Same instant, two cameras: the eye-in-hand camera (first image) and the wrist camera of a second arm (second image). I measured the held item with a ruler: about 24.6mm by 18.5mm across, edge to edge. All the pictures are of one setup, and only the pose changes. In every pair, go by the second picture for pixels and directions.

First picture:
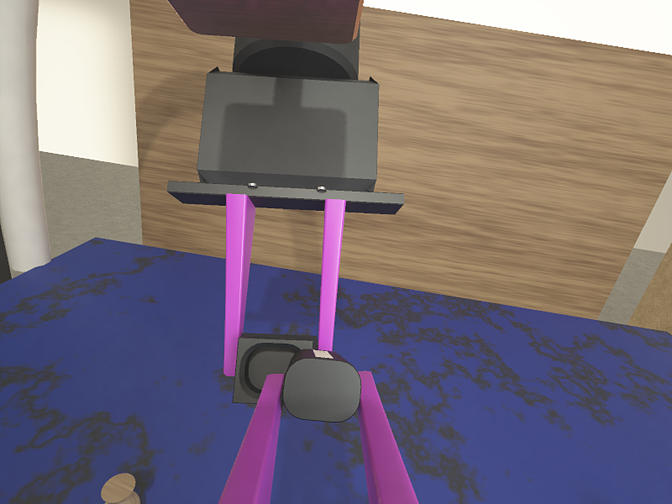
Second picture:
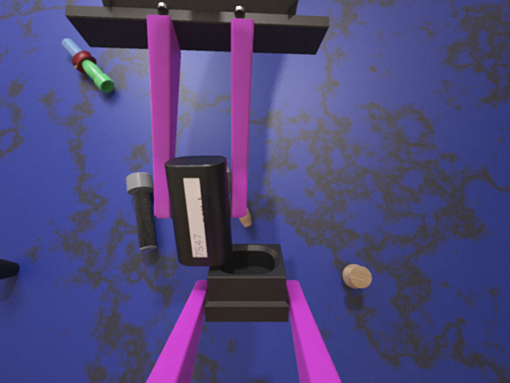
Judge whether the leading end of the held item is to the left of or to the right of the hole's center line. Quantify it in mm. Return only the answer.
19.0 mm left
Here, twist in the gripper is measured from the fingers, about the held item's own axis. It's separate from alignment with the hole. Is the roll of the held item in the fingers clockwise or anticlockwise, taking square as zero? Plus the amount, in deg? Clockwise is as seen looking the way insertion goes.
7° clockwise
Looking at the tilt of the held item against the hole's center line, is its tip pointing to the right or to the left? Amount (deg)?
2° right
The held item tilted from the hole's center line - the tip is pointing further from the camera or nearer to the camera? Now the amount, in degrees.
0°
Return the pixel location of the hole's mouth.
(247, 258)

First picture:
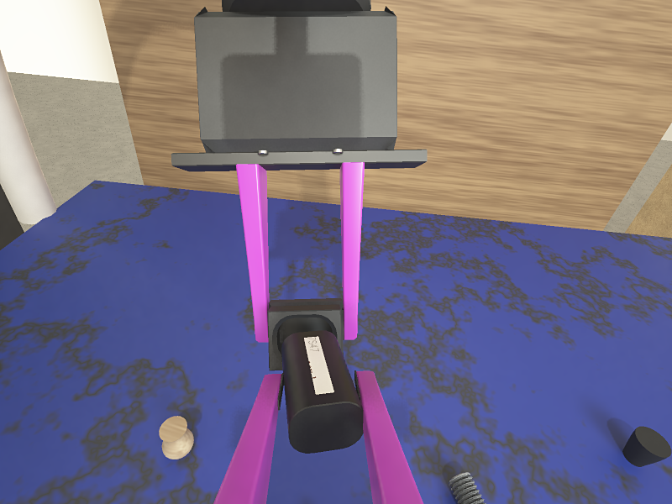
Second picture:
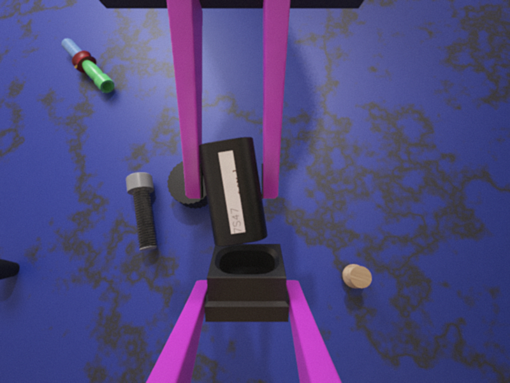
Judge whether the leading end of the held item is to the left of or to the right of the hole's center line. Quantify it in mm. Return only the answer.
2.6 mm left
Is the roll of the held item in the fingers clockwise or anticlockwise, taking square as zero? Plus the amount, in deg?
1° clockwise
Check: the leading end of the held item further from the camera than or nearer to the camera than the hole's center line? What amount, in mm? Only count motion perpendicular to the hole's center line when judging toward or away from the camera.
1.7 mm further
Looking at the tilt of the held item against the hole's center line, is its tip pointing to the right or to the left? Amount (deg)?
8° right
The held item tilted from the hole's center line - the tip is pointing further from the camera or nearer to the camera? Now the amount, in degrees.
16° nearer
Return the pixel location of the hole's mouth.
(247, 258)

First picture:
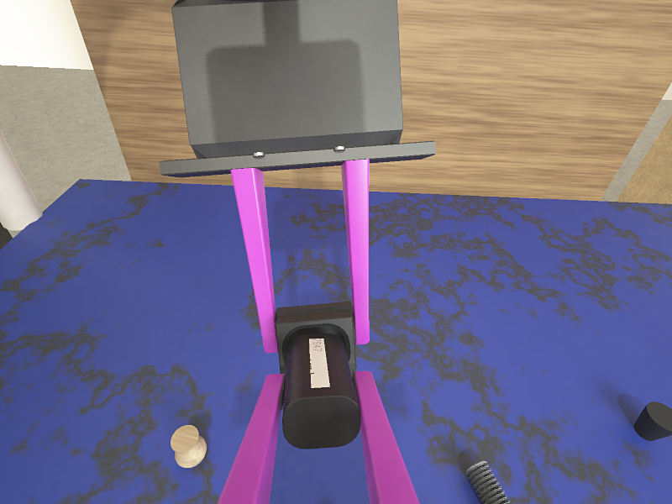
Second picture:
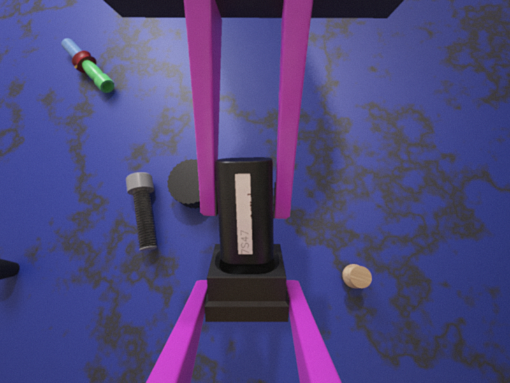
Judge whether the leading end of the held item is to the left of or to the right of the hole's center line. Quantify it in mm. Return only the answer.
0.1 mm right
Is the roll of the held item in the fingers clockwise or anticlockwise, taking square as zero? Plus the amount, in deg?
0°
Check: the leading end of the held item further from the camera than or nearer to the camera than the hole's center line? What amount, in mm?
0.6 mm further
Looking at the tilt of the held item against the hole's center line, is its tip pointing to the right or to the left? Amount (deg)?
1° right
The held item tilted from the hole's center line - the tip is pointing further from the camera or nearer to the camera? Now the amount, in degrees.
7° nearer
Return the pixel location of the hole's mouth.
(247, 258)

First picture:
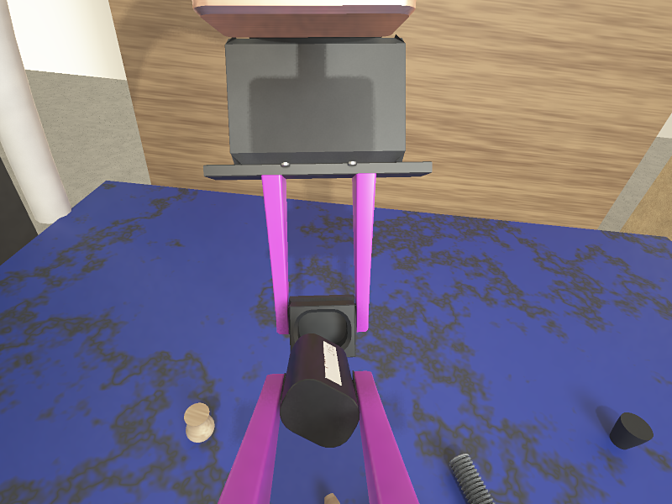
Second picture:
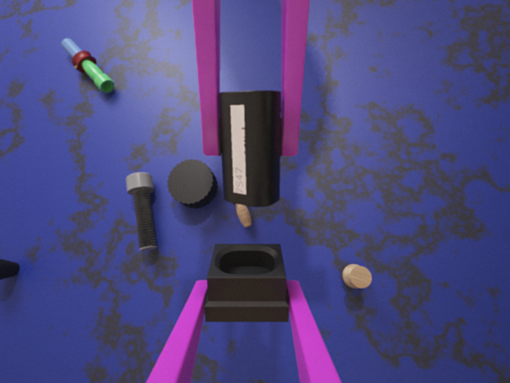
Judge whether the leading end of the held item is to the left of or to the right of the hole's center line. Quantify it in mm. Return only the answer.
2.1 mm right
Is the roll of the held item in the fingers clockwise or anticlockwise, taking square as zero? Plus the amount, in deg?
31° clockwise
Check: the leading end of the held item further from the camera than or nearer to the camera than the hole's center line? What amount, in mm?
3.7 mm further
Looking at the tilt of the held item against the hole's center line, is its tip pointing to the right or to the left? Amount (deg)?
1° right
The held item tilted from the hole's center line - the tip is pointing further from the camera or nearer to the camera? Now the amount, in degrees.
2° nearer
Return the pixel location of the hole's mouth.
(247, 258)

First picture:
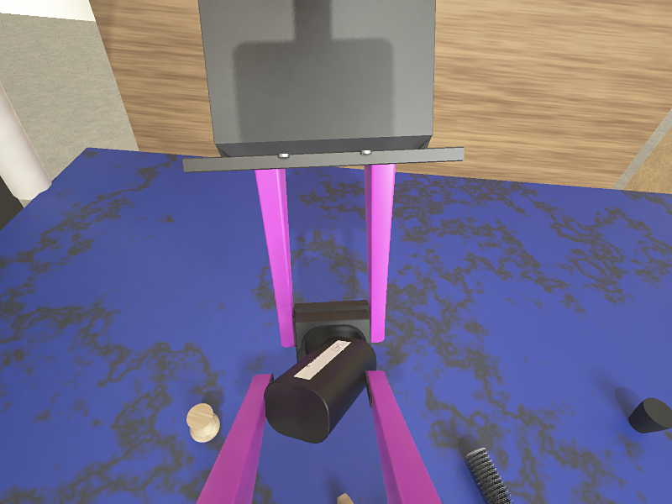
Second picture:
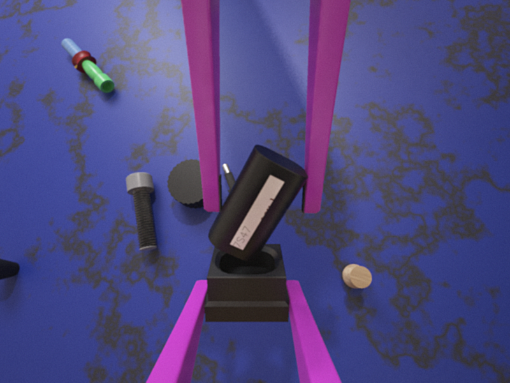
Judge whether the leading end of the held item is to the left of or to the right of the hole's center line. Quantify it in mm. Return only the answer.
6.4 mm left
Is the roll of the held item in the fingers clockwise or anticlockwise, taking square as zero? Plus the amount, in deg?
1° anticlockwise
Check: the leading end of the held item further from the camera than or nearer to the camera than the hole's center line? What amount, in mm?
0.8 mm further
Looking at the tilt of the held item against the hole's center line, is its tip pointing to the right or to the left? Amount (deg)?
27° left
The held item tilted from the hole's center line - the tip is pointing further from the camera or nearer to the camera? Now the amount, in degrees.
6° further
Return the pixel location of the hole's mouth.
(247, 258)
